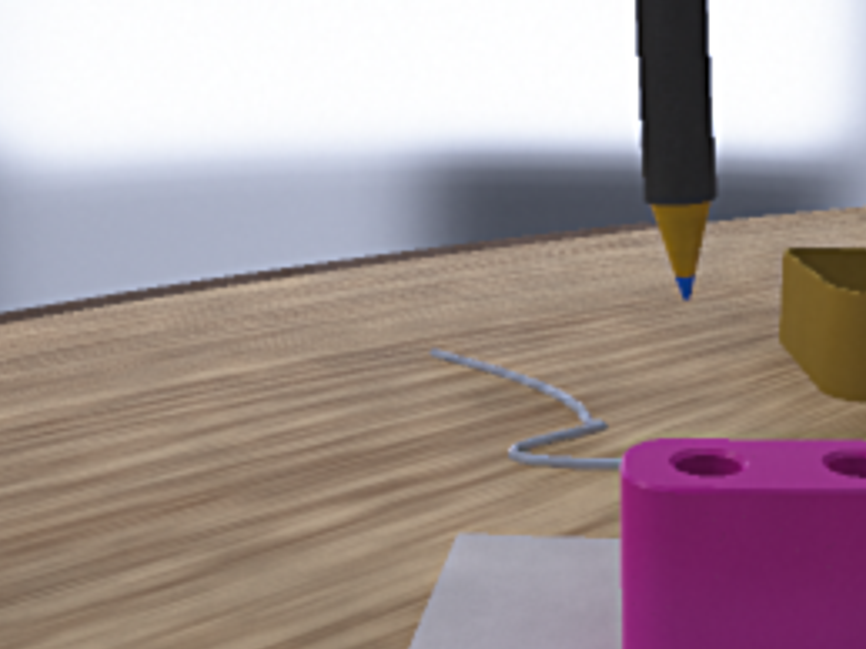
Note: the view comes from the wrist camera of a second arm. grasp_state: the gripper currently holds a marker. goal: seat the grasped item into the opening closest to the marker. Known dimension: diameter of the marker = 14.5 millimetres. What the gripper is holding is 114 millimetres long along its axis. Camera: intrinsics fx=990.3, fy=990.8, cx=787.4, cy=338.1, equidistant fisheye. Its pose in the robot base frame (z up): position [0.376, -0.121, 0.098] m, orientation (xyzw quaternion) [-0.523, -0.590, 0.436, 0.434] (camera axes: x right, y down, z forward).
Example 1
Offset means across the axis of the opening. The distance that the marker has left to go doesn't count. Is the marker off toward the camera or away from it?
toward
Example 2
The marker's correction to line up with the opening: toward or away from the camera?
Away
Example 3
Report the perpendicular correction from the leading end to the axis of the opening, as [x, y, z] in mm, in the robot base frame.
[-7.3, 4.8, 0.0]
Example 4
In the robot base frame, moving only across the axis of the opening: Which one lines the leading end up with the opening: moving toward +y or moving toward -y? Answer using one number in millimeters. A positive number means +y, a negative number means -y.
4.8
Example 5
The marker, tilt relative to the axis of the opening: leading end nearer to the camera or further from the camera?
further
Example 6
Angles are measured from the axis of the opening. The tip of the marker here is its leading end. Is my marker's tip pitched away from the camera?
Yes.
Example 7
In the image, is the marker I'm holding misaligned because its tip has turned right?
Yes
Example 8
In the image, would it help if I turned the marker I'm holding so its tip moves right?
No
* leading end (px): x=686, y=299
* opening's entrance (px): x=708, y=461
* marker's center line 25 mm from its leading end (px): x=679, y=177
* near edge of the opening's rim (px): x=708, y=474
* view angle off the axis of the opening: 69°
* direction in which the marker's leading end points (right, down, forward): [0.03, 0.94, 0.34]
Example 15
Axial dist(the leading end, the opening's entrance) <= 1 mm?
no
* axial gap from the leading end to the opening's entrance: 37.7 mm
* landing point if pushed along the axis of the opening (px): x=681, y=471
